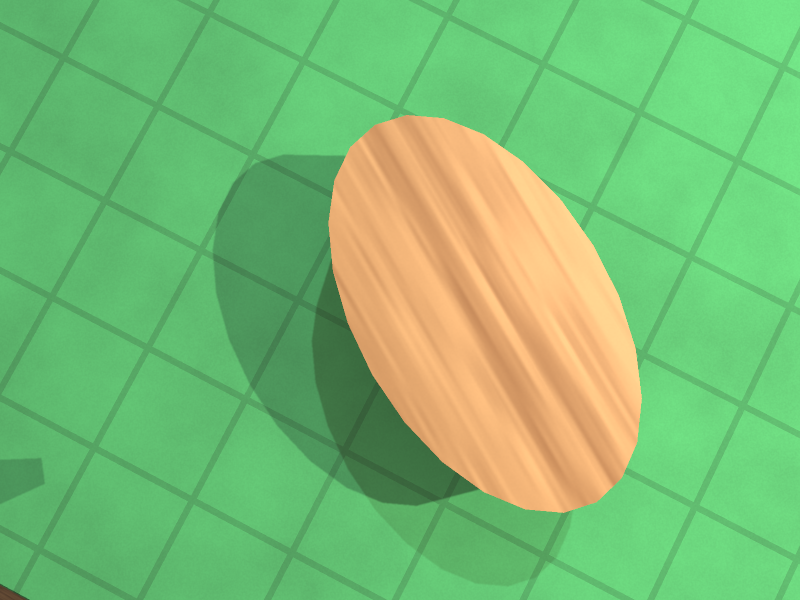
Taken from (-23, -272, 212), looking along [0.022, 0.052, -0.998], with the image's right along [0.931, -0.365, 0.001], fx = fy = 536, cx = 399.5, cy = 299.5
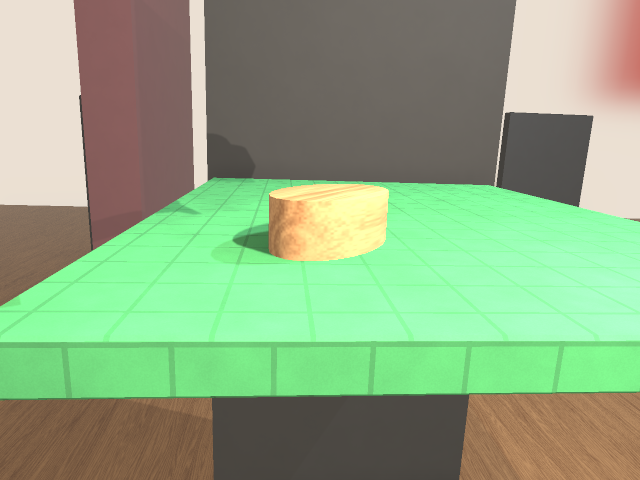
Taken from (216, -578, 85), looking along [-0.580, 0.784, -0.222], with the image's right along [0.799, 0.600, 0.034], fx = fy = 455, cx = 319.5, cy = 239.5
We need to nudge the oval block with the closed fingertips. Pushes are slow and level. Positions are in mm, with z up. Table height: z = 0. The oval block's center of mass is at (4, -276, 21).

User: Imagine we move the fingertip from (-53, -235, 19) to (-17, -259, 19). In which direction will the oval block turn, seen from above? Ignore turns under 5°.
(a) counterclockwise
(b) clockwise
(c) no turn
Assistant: c
